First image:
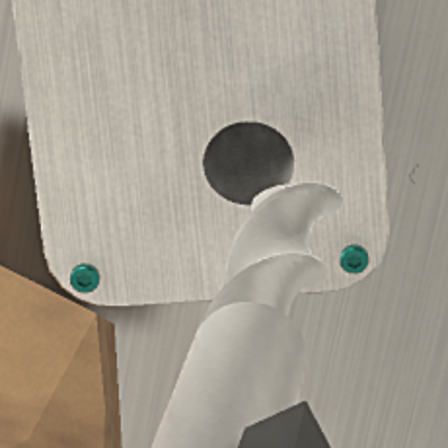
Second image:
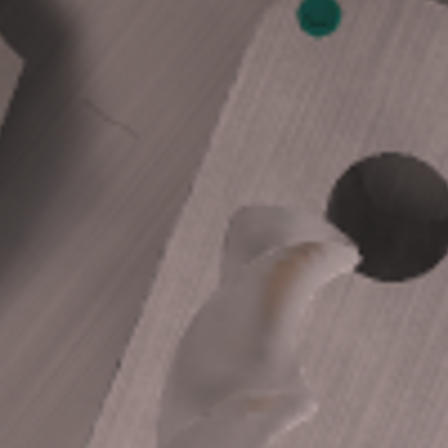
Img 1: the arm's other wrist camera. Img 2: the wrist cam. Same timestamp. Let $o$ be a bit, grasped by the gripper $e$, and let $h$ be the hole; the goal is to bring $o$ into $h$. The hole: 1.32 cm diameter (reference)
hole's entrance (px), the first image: (248, 163)
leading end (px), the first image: (297, 202)
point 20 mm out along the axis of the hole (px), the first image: (245, 221)
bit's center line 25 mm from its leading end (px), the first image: (280, 256)
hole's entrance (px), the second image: (391, 217)
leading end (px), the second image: (295, 239)
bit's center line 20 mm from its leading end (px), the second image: (264, 326)
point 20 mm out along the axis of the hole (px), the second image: (367, 263)
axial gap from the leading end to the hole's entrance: 17.6 mm
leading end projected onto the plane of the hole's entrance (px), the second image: (321, 200)
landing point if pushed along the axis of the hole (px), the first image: (297, 153)
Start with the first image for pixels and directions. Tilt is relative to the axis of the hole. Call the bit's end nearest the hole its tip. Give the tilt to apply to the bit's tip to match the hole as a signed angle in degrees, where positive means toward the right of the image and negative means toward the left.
-5°
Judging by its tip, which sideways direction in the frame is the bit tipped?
Right
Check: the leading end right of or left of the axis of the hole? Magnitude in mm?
6.9 mm right
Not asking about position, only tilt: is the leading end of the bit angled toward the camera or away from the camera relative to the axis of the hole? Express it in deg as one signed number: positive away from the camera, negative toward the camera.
8
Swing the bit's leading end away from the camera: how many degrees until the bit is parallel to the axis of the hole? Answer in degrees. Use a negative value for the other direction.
-8
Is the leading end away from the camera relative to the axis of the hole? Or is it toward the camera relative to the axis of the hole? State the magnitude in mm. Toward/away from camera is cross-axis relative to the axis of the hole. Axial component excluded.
1.8 mm toward
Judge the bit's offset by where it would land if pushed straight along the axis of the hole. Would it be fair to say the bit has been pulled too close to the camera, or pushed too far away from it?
pulled
